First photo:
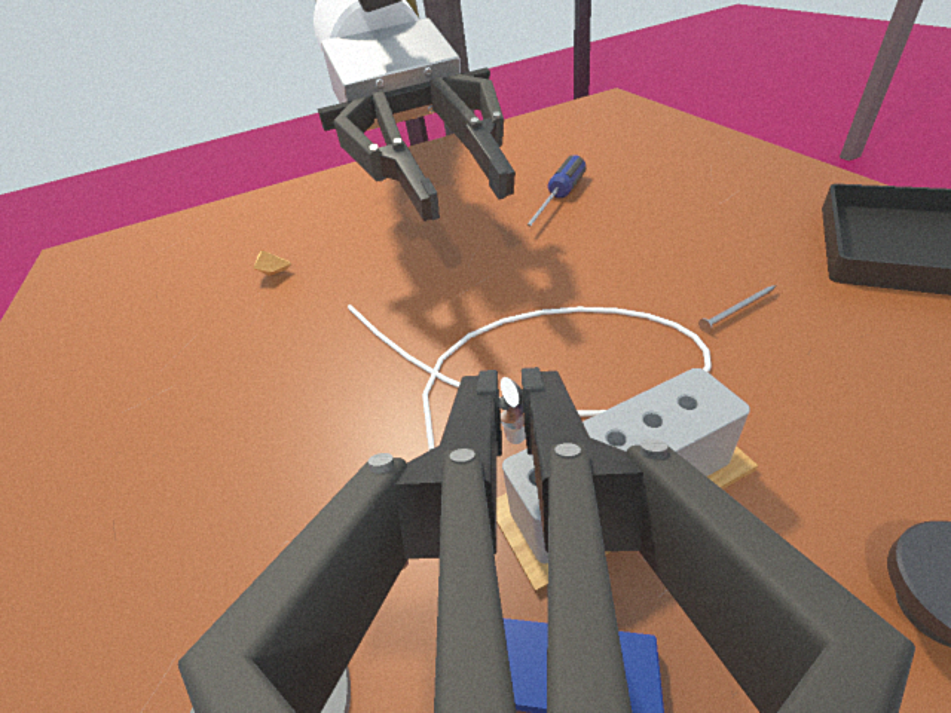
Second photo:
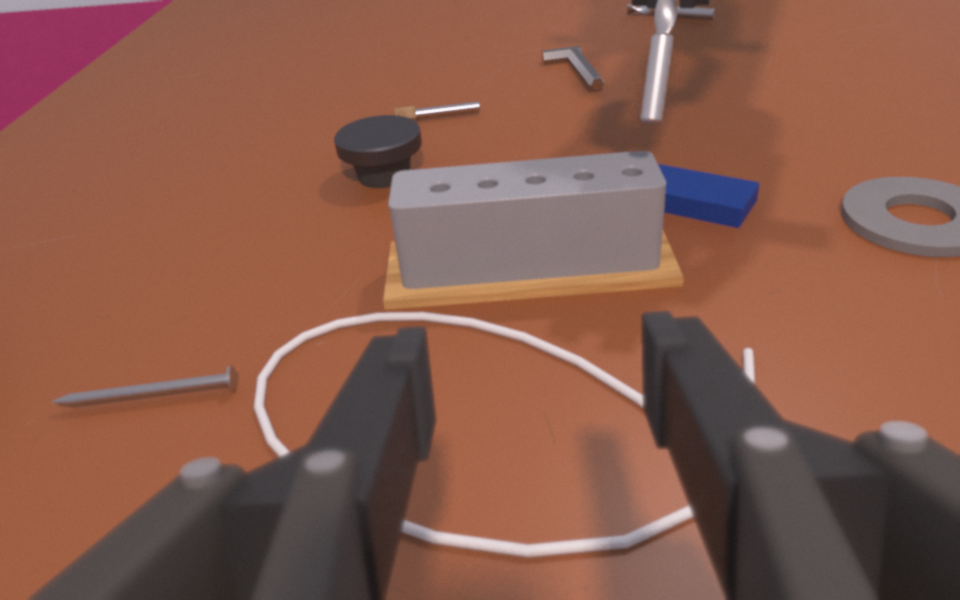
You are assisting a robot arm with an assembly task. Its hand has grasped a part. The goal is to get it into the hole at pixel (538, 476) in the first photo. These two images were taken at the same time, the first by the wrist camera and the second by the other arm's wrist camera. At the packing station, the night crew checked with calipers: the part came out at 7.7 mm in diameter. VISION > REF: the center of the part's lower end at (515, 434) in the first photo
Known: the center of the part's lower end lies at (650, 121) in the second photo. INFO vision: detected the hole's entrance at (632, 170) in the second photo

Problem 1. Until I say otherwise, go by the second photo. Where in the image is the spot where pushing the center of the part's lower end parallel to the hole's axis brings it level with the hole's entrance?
(647, 178)
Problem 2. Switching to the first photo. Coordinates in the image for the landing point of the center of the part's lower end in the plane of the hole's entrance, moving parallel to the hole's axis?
(520, 468)
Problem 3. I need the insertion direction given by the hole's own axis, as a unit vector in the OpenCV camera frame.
[0.13, 0.72, 0.68]
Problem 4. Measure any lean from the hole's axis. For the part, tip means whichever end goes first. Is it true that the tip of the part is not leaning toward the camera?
Yes
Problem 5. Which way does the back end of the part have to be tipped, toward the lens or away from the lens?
Away from the lens
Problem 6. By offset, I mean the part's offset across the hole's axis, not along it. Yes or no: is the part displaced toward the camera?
No
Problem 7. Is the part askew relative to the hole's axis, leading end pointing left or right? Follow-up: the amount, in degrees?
1° left
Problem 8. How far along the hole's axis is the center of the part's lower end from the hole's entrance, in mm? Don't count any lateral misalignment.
22.3 mm
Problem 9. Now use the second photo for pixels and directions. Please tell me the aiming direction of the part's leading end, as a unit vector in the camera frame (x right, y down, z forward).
[-0.11, 0.98, 0.16]
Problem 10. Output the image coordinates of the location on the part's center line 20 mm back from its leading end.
(658, 63)
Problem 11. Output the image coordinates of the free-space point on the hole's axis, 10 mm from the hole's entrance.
(633, 146)
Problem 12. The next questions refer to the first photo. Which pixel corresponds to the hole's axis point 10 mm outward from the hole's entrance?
(537, 462)
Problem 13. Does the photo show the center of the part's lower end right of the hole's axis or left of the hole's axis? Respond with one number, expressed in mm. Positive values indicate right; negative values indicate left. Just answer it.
-7.0
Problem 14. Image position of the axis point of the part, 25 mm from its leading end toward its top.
(513, 422)
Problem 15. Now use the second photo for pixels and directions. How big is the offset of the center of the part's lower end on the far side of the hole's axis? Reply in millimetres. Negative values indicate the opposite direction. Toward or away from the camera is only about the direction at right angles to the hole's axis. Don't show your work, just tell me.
-6.0
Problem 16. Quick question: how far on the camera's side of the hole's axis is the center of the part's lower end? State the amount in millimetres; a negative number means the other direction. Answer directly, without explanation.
6.0
